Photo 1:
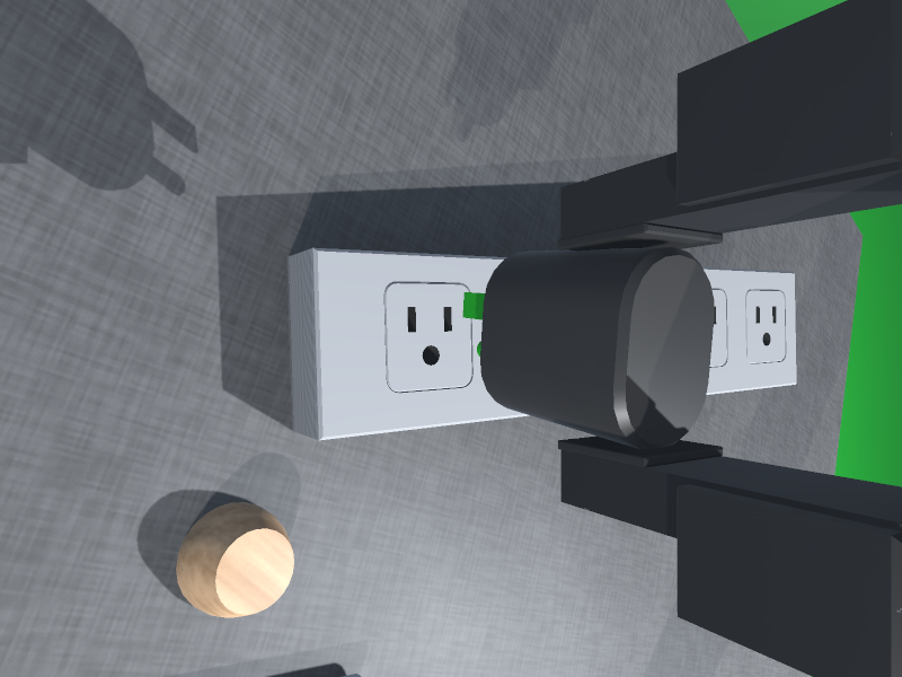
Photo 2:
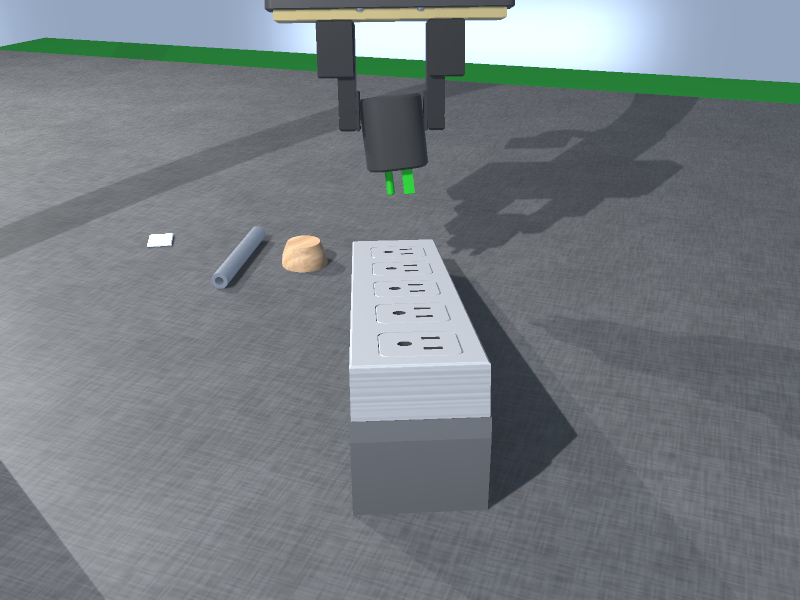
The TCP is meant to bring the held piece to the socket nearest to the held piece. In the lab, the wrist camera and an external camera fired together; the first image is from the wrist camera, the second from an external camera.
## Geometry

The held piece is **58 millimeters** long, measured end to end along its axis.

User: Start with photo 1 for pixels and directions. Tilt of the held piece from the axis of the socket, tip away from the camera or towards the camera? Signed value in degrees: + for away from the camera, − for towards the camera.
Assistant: -1
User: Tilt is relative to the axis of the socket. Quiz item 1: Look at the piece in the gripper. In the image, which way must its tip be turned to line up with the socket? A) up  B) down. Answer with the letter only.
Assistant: B
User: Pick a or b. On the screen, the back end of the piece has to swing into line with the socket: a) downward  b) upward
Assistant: b
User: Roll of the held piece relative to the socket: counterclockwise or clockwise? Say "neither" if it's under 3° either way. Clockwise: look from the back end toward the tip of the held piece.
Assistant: neither
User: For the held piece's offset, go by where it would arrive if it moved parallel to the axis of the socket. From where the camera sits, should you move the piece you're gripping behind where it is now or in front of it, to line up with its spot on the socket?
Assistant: Behind
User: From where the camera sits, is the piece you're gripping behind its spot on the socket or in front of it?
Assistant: In front
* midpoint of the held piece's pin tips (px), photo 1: x=484, y=325
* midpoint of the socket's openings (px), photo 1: x=430, y=336
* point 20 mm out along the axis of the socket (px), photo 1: x=466, y=335
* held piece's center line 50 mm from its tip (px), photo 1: x=638, y=346
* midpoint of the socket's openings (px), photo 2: x=398, y=251
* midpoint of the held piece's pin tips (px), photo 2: x=400, y=193
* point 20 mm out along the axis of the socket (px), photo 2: x=397, y=219
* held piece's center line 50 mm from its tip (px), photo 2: x=391, y=109
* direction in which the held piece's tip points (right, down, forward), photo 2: [0.12, 0.95, 0.28]
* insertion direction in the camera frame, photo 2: [0.01, 0.96, 0.27]
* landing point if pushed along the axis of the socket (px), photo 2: x=401, y=250
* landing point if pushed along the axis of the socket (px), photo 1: x=417, y=328
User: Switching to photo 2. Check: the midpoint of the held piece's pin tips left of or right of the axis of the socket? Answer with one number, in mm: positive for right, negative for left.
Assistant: 2.3
